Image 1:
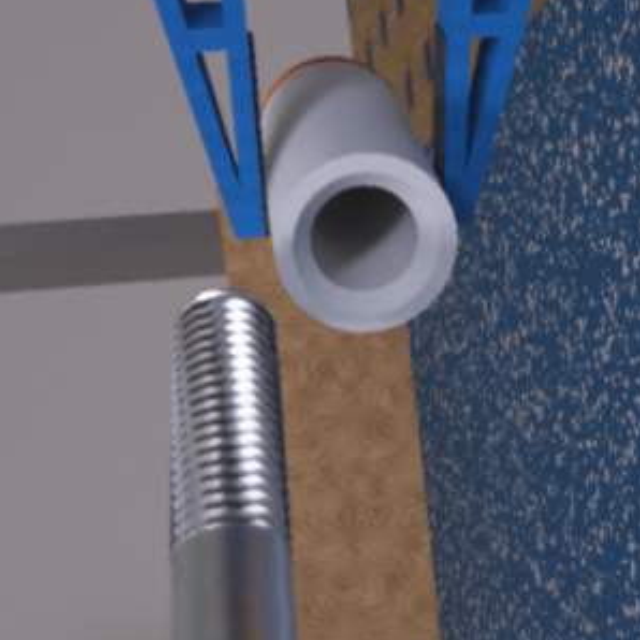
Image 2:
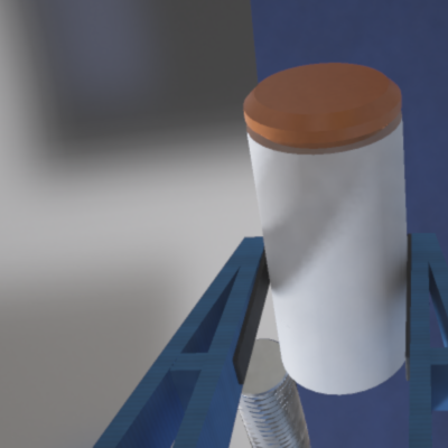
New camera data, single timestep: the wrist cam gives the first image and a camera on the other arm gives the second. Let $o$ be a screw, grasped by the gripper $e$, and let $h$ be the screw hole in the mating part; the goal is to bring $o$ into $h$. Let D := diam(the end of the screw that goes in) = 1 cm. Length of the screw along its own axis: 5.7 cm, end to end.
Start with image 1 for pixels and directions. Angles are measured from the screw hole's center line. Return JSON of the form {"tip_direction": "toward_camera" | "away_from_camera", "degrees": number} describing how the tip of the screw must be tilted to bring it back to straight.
{"tip_direction": "away_from_camera", "degrees": 14.8}
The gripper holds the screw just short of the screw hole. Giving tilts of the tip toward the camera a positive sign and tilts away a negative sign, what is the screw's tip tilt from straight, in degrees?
+14.8°
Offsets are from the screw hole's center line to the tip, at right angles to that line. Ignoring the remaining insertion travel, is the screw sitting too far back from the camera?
Yes.
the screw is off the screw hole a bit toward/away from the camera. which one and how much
away, 2.6 mm
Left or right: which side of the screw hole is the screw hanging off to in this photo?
left
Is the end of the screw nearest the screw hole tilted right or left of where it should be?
right
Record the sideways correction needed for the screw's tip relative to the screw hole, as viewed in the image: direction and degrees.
Left, 3.1°
